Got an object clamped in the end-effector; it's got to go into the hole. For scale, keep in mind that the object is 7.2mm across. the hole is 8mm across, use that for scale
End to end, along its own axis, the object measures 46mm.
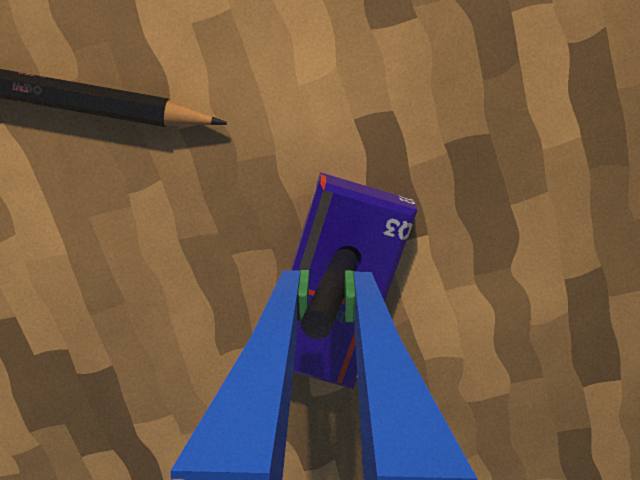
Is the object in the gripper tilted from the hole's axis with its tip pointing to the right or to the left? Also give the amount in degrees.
9° right
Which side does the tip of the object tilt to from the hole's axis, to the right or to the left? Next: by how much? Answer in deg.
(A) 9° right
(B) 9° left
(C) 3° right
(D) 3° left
A
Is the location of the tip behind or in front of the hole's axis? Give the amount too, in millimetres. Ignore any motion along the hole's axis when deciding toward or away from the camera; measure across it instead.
0.3 mm behind
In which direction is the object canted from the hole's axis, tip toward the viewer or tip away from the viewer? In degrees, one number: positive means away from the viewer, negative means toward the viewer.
1
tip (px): (344, 260)
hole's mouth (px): (347, 258)
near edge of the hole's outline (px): (347, 245)
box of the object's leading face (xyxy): [332, 248, 356, 272]
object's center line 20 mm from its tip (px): (334, 284)
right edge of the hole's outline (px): (361, 257)
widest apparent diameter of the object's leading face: 25 px
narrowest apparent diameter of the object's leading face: 23 px
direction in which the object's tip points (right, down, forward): [0.18, -0.30, 0.94]
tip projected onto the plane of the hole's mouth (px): (344, 259)
